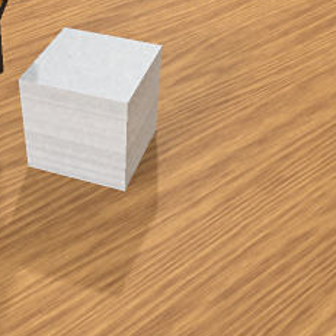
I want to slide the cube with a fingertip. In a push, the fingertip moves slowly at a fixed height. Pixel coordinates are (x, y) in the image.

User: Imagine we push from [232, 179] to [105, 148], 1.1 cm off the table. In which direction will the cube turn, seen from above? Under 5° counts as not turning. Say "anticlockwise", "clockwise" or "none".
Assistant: clockwise
